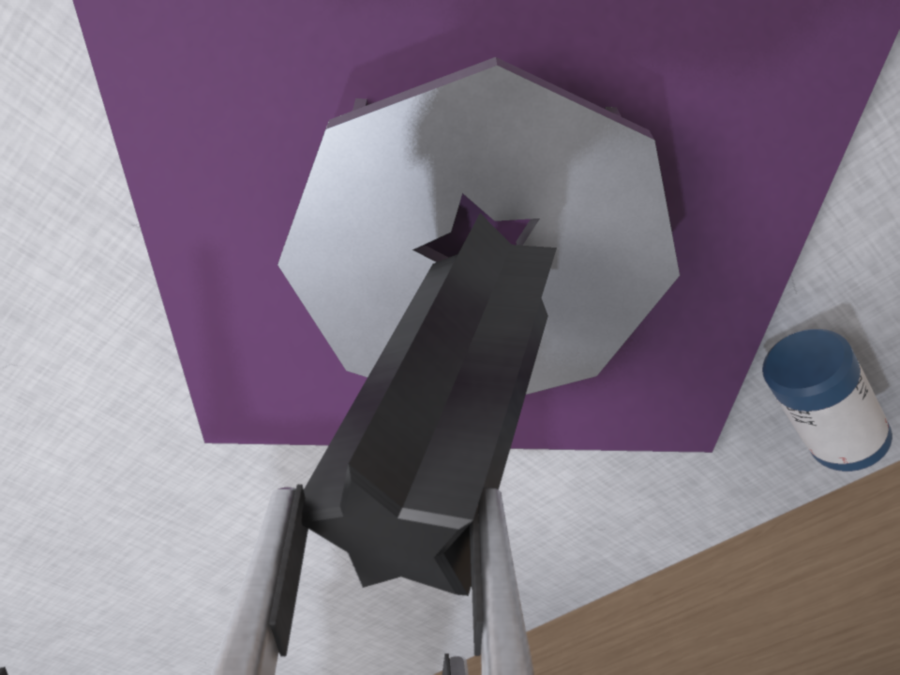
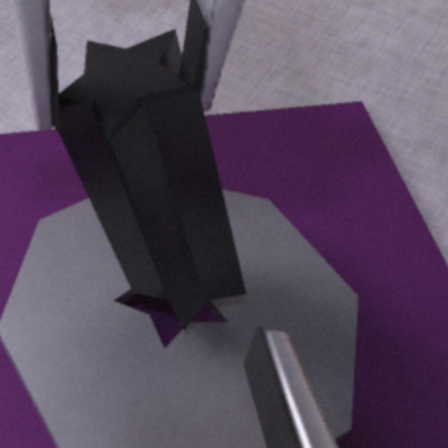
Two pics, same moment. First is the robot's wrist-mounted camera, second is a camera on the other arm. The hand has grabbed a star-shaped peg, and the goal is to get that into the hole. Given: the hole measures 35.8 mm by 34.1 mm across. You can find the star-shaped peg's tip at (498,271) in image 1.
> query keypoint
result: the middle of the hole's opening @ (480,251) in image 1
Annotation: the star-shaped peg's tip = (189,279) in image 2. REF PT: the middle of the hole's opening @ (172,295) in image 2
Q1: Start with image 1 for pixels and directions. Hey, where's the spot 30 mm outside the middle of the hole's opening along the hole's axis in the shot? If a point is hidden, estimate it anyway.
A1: (485,320)
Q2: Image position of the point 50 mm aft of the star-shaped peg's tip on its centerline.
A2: (447,394)
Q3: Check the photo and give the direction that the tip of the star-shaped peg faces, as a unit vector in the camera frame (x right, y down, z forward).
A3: [0.27, -0.59, 0.76]
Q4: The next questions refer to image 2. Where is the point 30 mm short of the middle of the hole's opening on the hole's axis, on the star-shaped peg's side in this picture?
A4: (182,242)
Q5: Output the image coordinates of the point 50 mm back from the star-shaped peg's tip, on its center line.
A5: (156,181)
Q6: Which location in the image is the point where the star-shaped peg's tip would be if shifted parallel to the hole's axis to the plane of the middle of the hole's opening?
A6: (186,294)
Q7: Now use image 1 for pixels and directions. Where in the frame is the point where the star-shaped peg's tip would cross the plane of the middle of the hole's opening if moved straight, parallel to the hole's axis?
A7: (496,252)
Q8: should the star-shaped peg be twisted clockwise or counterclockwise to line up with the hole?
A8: clockwise
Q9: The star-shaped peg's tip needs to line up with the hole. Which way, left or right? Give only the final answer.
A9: Left
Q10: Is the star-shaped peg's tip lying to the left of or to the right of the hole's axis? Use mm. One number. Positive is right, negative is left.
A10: +4.5
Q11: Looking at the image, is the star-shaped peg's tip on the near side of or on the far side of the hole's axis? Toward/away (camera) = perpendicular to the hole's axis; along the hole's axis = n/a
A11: Far side
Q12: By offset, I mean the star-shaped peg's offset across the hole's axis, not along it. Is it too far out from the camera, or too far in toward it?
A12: Too far out from the camera, 0.7 mm.
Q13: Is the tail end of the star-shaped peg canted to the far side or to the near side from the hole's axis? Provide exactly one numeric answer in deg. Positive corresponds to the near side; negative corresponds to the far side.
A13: +5
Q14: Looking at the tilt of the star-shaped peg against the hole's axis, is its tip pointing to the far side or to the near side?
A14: Far side
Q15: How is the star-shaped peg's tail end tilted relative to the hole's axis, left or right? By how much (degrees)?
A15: Left, 16°
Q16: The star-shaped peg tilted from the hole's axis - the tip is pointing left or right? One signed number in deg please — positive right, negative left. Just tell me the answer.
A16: +16
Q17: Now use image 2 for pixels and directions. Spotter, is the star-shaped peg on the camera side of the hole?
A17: No
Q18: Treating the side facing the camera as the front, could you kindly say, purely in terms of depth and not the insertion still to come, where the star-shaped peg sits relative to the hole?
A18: Behind it
